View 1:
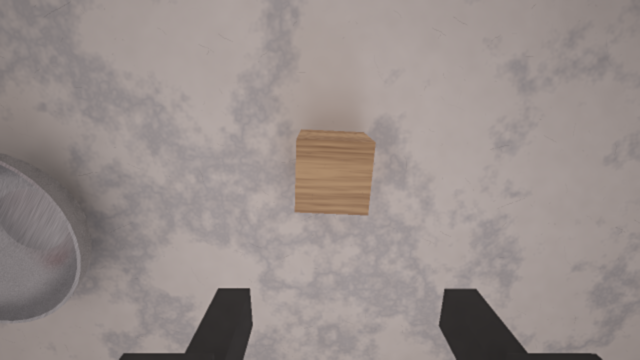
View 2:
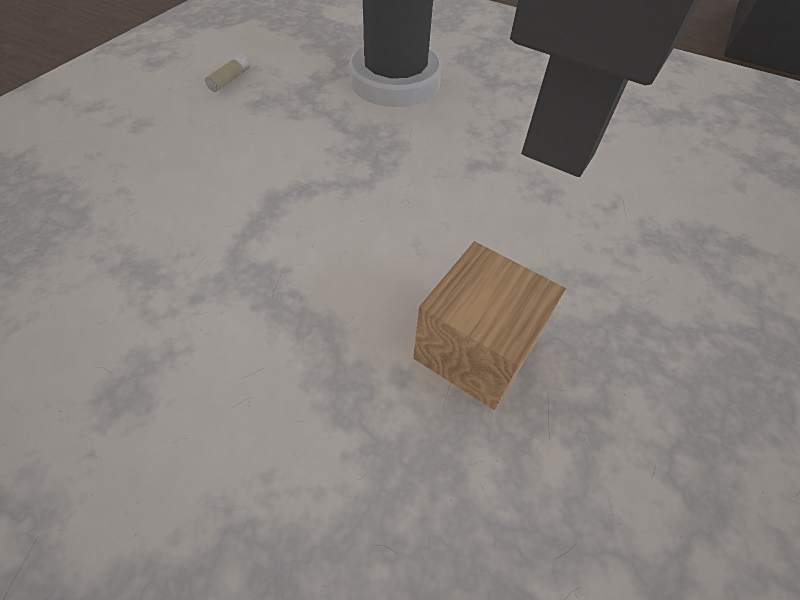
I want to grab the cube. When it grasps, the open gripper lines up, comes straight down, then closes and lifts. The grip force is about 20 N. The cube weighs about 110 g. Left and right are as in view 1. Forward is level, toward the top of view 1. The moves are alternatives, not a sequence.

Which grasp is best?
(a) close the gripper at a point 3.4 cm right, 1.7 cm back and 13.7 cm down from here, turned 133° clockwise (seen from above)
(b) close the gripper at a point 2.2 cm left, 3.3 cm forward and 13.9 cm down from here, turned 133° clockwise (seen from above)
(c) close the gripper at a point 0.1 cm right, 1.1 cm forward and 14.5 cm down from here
(c)

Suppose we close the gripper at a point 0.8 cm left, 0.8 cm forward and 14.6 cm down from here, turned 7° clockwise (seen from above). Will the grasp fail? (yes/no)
yes

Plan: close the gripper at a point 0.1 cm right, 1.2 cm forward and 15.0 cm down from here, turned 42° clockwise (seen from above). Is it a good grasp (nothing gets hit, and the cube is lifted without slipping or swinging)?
No

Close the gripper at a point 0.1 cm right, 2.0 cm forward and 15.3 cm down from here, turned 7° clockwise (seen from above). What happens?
It's held firmly, and lifts cleanly.

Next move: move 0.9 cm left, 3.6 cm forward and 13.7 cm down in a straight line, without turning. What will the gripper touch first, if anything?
The cube

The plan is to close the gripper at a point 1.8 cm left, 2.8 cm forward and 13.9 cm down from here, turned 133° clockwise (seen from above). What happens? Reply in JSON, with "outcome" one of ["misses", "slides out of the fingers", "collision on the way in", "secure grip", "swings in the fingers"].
{"outcome": "slides out of the fingers"}

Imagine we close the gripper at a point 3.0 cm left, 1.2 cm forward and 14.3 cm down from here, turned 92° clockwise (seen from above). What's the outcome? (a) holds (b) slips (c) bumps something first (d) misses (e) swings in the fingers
a

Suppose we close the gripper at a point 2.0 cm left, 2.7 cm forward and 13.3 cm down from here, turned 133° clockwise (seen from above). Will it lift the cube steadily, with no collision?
No.
